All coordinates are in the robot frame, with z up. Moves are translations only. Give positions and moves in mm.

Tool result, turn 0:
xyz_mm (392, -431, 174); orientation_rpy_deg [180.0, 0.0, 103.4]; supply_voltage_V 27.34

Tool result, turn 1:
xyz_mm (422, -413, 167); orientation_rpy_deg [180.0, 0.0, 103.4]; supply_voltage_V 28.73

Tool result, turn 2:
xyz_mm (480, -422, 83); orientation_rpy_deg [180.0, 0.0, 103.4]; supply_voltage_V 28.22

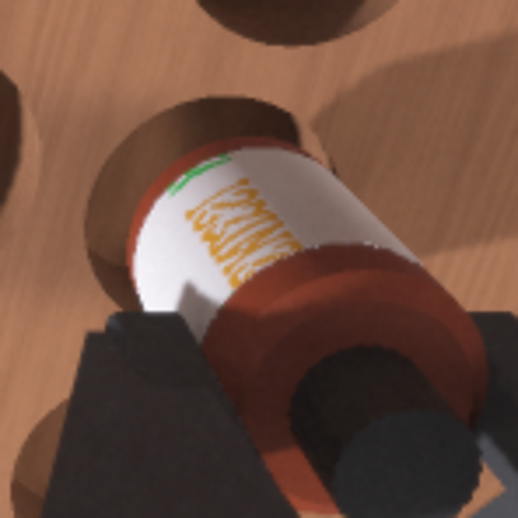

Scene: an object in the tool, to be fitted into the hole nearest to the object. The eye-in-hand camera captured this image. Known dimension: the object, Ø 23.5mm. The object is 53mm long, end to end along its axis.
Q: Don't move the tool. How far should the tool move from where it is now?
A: (0, 0, 0)

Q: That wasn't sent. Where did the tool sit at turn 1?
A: (422, -413, 167)
